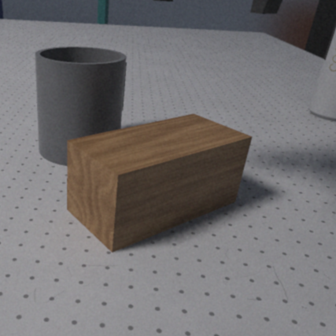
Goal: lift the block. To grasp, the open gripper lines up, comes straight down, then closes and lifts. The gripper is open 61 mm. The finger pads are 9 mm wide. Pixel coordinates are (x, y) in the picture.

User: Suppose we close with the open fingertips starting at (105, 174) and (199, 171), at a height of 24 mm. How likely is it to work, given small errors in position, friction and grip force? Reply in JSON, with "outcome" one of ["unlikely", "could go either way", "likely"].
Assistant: {"outcome": "unlikely"}
